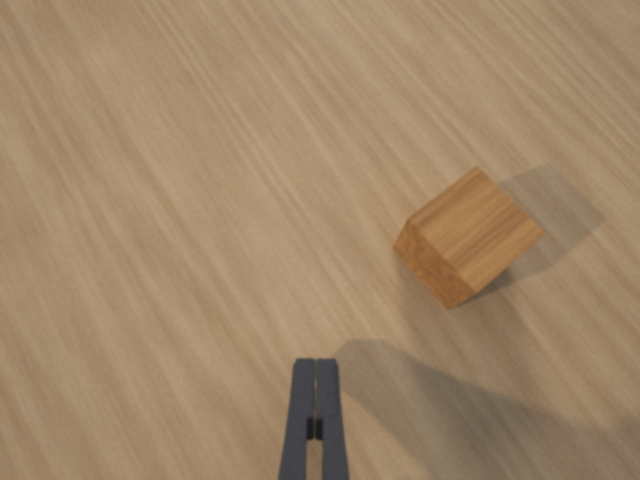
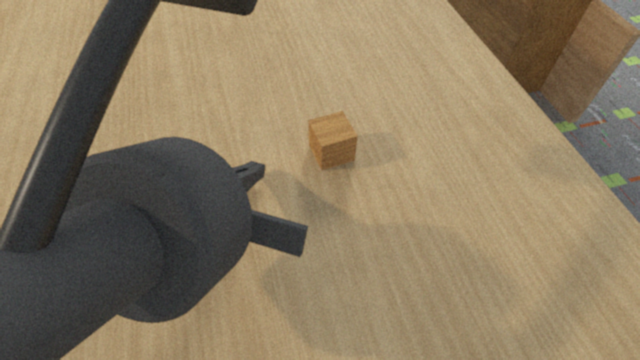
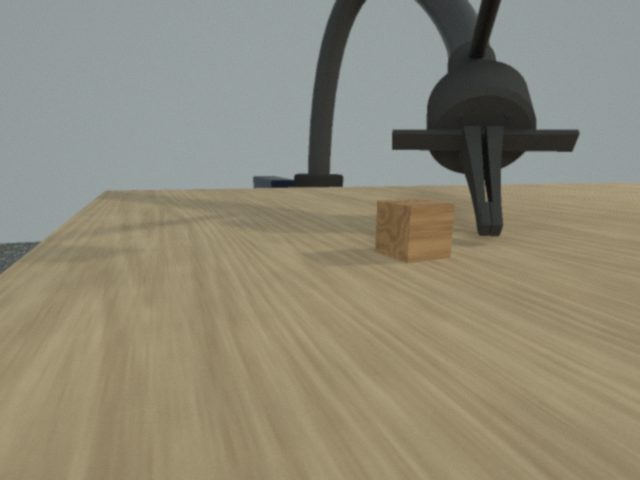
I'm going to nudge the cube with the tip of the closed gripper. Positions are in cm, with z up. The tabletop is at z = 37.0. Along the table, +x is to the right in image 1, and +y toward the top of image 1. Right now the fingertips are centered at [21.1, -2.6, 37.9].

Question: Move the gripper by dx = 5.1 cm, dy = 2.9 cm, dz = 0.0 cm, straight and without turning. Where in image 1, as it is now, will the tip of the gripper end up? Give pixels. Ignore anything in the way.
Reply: [467, 281]

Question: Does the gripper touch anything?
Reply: Yes
